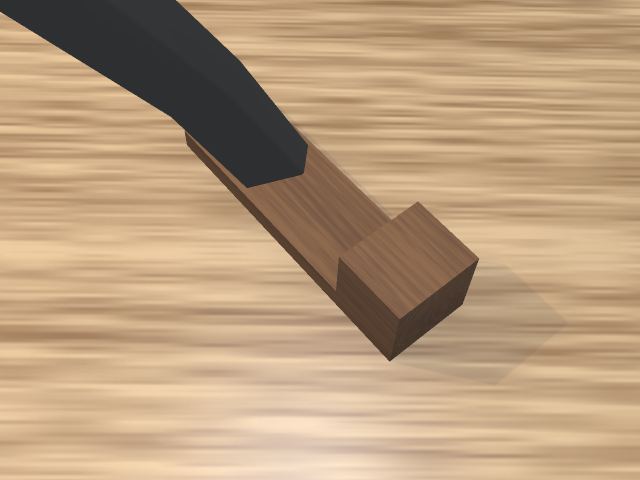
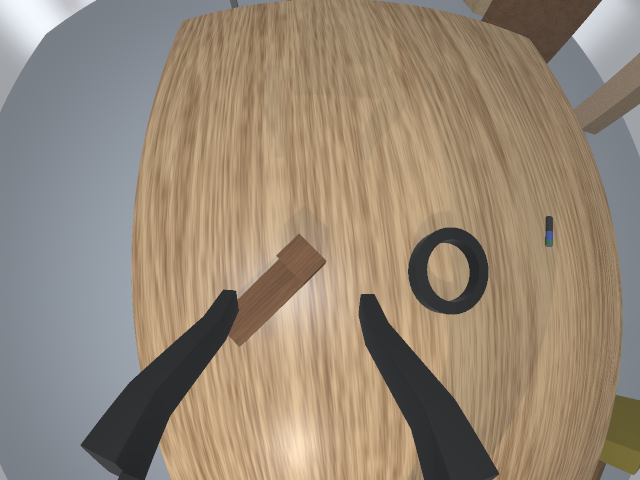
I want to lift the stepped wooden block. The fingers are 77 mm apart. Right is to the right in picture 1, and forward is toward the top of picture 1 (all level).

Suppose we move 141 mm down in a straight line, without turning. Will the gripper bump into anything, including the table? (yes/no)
yes
